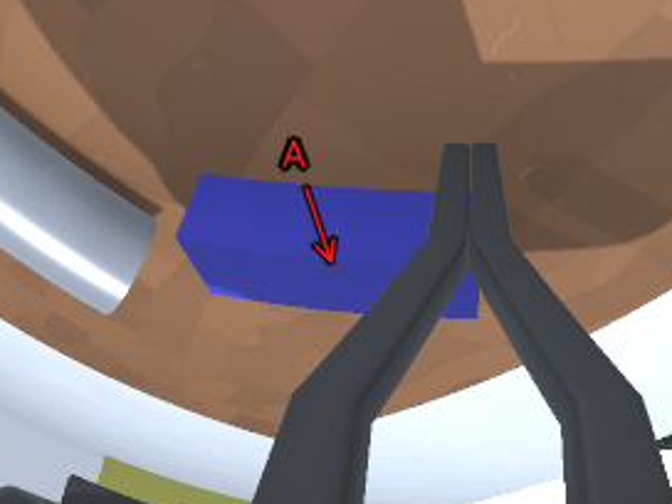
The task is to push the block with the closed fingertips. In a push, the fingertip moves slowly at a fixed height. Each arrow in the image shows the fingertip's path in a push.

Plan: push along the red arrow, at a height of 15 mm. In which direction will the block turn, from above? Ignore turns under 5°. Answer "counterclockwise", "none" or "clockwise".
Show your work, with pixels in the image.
The push goes from [306, 187] to [330, 260].
In the image, it goes mostly down.
The center of mass is at [335, 252]. Projected to the push's height, it's at [332, 266].
The push's line passes through the center of mass.
Pushing down, through the center of mass, slides it with almost no turn.
Answer: none
